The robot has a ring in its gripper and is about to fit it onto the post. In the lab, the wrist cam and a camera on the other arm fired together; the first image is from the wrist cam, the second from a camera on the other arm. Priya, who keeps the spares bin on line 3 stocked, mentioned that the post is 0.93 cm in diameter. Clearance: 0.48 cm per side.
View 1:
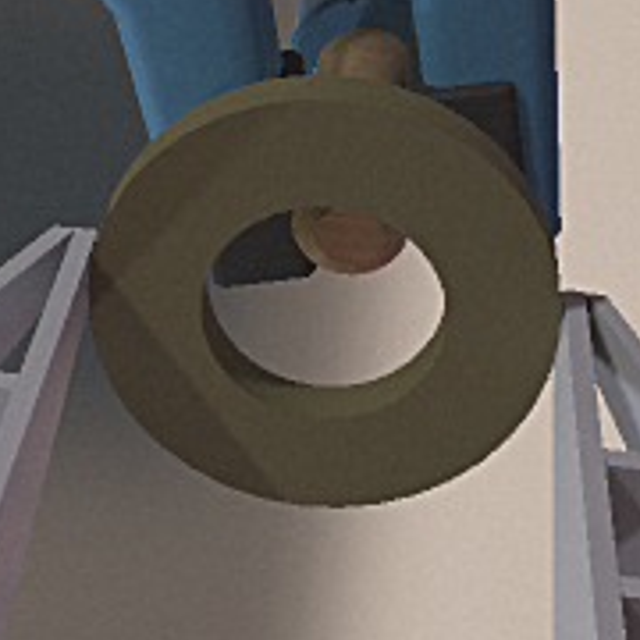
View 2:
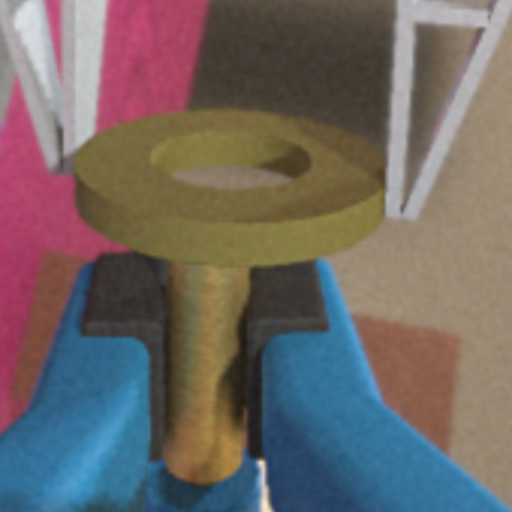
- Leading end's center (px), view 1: (327, 285)
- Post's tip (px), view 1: (349, 235)
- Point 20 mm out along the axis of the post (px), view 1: (335, 376)
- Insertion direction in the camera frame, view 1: [0.06, -0.50, 0.86]
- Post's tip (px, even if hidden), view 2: (209, 210)
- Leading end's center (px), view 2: (230, 194)
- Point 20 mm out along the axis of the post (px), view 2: (214, 37)
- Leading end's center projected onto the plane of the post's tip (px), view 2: (230, 196)
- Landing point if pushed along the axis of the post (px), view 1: (327, 283)
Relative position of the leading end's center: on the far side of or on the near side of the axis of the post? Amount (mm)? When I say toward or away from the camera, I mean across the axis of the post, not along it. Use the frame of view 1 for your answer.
5 mm to the far side
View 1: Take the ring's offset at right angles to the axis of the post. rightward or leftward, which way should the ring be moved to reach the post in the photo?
rightward
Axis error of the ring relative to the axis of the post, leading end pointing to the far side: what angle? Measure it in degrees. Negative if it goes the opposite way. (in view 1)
0
